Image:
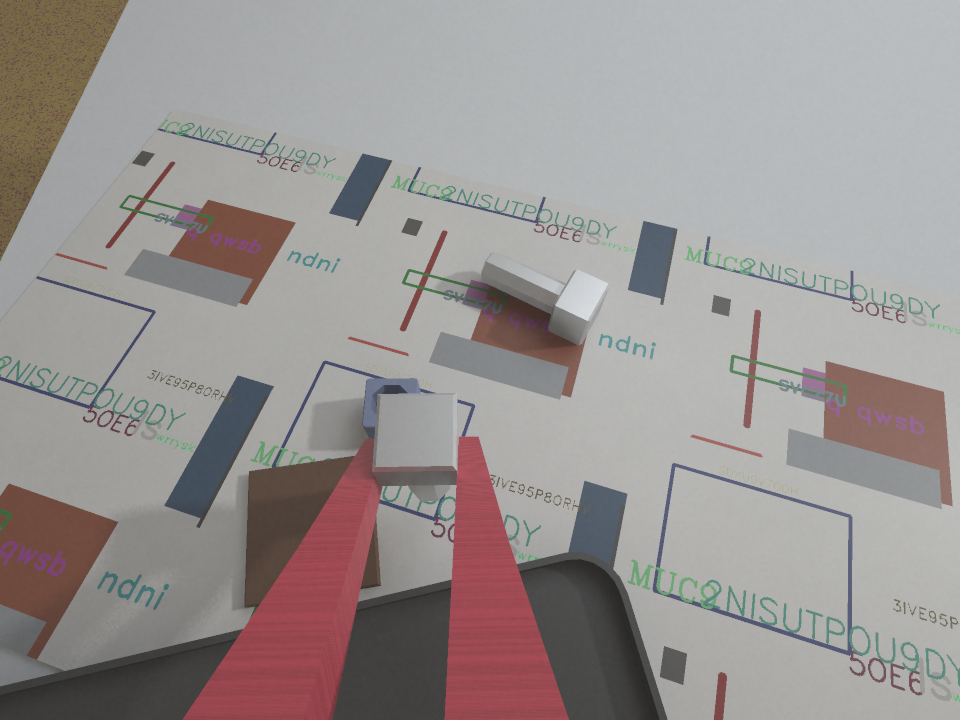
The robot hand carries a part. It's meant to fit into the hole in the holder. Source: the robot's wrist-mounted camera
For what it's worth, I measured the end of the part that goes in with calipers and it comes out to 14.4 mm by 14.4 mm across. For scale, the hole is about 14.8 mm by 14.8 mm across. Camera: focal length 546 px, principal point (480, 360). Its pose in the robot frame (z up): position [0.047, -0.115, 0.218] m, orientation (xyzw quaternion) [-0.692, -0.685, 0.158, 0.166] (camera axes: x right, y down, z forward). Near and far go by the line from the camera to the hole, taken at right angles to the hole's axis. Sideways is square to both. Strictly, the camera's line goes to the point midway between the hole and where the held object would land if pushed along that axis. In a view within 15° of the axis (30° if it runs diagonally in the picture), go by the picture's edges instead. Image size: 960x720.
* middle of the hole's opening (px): (390, 402)
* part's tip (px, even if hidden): (430, 481)
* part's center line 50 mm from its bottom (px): (417, 435)
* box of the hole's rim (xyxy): [371, 384, 409, 419]
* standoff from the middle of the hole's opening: 7.2 mm
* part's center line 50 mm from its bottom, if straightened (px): (417, 435)
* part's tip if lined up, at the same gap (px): (387, 394)
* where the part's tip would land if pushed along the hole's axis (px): (431, 486)
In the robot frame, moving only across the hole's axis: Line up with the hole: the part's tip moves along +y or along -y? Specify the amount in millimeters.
-y, 17.1 mm
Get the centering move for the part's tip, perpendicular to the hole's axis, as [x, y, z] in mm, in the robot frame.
[-33.3, -17.1, 0.0]
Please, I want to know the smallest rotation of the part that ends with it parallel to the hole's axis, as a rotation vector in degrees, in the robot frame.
[0, 0, 0]
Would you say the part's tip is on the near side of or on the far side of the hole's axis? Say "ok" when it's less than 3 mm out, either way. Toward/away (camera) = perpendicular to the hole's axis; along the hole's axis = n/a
near side
